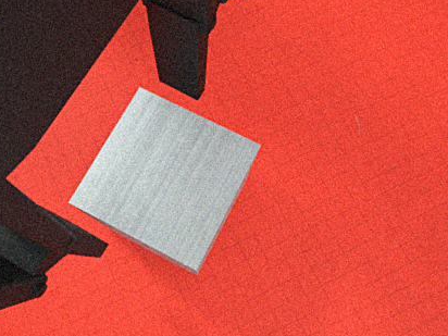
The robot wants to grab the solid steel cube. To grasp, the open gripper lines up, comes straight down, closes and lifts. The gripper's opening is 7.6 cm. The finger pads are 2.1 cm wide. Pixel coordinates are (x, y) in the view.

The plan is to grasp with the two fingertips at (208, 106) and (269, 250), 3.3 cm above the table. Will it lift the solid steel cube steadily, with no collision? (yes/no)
no
